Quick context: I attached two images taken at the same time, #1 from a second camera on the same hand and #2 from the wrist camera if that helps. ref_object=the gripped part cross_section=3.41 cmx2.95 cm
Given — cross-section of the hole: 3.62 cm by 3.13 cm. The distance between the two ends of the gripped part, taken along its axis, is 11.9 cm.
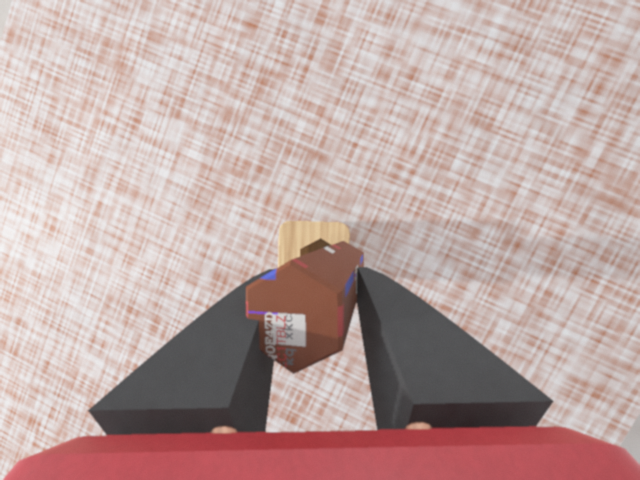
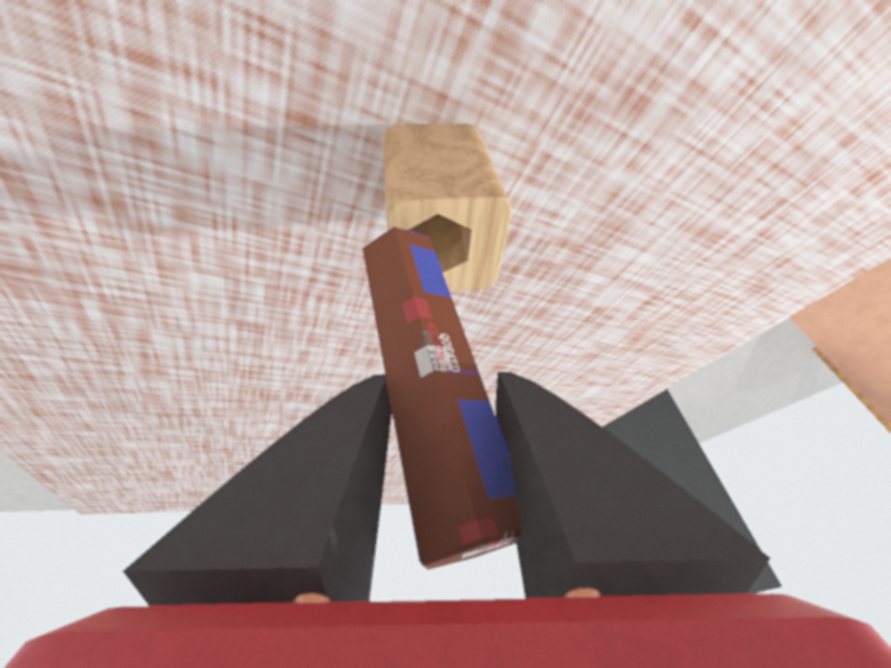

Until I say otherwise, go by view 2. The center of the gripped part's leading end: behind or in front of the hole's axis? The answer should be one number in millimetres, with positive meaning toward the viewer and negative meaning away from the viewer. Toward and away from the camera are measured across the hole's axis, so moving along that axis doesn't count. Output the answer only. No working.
+1.6
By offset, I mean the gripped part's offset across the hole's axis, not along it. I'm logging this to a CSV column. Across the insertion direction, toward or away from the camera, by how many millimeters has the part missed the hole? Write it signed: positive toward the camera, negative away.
1.6
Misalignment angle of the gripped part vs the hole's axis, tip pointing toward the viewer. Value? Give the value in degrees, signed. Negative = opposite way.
+1
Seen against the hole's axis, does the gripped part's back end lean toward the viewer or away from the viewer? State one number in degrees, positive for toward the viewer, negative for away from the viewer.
-1
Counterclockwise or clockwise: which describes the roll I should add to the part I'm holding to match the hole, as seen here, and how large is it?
Clockwise, 3°.
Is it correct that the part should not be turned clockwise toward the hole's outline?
No
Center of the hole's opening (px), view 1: x=319, y=261
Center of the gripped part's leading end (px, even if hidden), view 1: x=343, y=263
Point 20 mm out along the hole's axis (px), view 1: x=317, y=265
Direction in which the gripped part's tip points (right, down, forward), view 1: [0.23, -0.05, 0.97]
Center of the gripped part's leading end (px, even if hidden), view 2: x=397, y=256
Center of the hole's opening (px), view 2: x=436, y=247
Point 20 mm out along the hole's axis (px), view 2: x=442, y=277
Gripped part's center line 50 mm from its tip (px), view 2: x=421, y=343
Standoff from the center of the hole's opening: 4.6 mm
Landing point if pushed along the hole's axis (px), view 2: x=397, y=249
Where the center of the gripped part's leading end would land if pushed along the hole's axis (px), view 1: x=343, y=262
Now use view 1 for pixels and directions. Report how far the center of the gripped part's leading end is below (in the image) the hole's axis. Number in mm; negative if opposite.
+0.5
